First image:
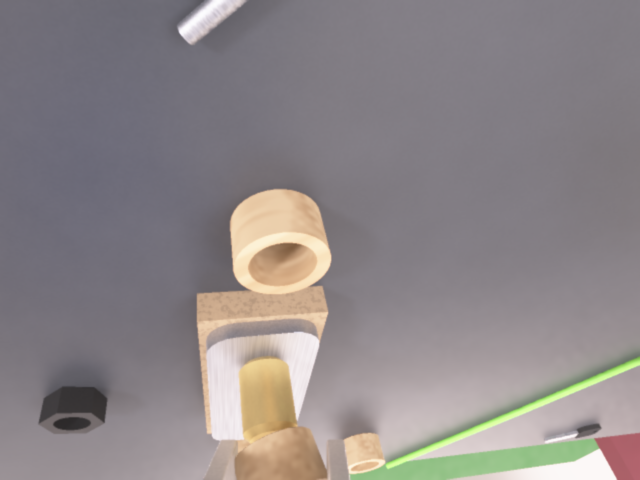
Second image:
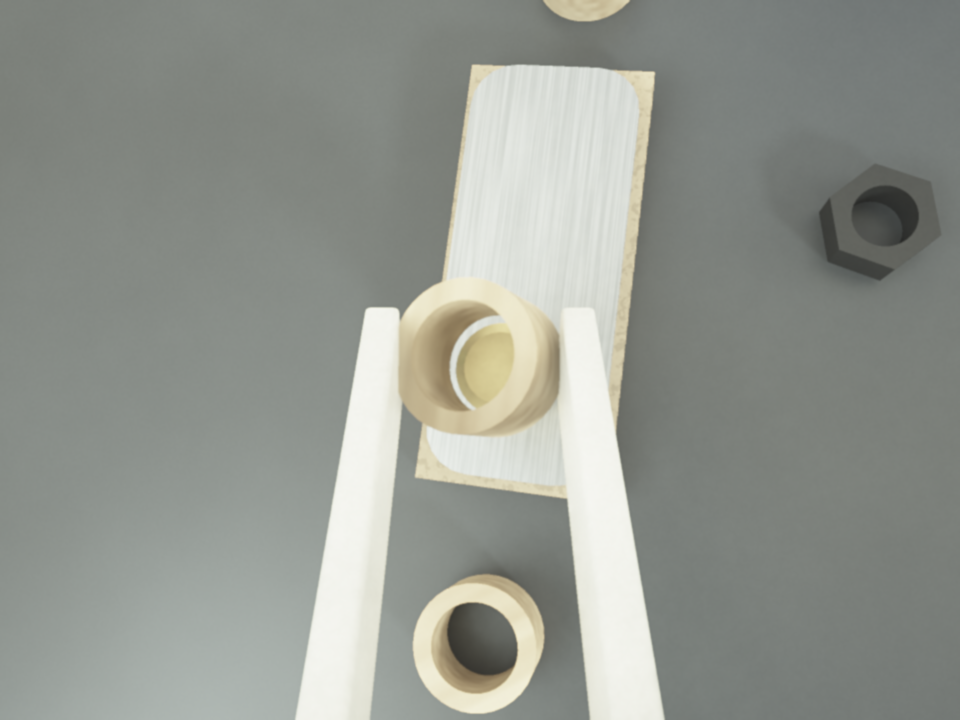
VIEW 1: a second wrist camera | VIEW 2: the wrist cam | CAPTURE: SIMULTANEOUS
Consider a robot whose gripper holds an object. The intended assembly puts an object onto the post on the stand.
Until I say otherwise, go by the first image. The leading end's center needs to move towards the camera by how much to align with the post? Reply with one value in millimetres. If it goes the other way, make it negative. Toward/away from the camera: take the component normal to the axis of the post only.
0.0
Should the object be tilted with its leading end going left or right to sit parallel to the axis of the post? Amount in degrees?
right, 12°
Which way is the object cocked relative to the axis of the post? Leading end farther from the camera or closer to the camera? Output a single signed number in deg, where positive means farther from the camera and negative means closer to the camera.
1
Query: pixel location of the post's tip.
(271, 438)
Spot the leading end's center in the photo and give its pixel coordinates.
(272, 447)
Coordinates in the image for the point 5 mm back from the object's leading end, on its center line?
(278, 464)
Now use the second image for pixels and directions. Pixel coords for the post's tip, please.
(499, 367)
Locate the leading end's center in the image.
(496, 365)
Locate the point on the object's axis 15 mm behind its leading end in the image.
(461, 355)
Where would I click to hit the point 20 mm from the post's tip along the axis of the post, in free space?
(480, 350)
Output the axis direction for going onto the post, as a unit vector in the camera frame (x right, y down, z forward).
[0.17, 0.14, 0.98]
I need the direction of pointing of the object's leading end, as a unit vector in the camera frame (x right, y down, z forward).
[0.38, 0.12, 0.92]
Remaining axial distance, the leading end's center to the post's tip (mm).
2.7 mm
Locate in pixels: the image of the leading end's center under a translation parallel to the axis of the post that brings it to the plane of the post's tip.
(499, 367)
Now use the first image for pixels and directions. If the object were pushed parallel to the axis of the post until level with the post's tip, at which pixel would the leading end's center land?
(271, 438)
